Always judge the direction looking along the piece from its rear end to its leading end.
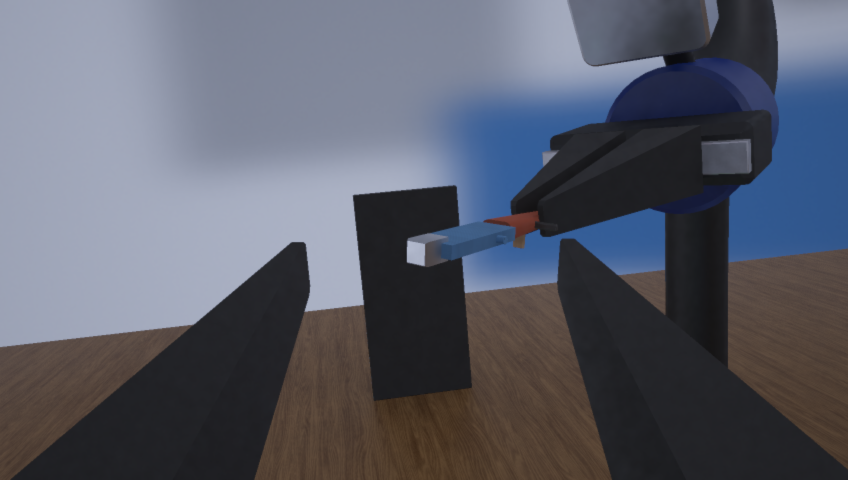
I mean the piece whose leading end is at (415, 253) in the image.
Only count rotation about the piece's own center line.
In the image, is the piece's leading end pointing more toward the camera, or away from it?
toward
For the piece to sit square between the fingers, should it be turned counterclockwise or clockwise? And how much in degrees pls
clockwise, 7.1 deg
